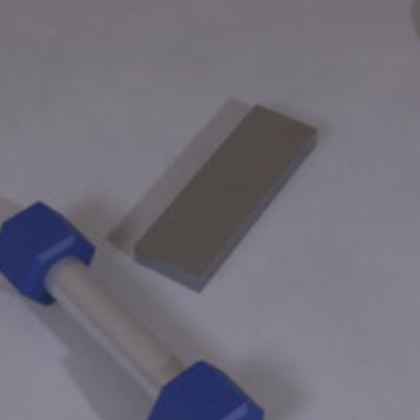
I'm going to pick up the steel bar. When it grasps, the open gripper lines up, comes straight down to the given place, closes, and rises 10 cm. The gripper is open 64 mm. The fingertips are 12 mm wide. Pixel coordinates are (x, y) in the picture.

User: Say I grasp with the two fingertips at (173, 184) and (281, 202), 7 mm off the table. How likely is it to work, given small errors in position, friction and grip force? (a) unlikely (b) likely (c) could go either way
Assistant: c
